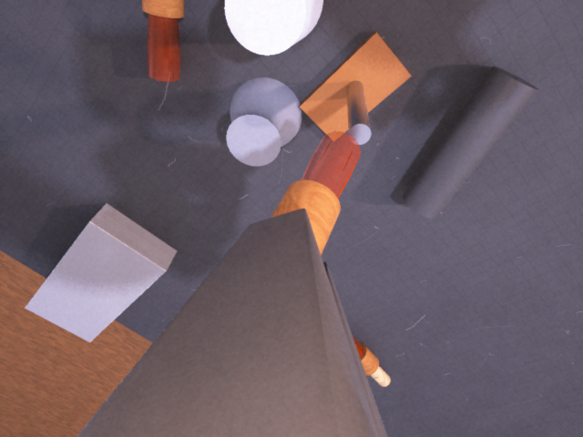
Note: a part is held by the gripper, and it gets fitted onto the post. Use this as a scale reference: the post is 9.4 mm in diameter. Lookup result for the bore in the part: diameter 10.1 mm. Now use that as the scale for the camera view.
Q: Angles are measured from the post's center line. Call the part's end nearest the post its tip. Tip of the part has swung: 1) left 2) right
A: 2
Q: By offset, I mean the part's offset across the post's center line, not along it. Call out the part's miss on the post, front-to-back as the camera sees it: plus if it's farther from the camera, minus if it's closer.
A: +2 mm
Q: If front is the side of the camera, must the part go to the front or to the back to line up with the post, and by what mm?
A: To the front, 2 mm.
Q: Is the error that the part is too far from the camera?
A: Yes
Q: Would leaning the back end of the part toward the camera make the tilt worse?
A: No
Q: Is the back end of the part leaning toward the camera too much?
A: No
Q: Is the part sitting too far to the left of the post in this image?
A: Yes
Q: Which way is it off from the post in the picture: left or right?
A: Left
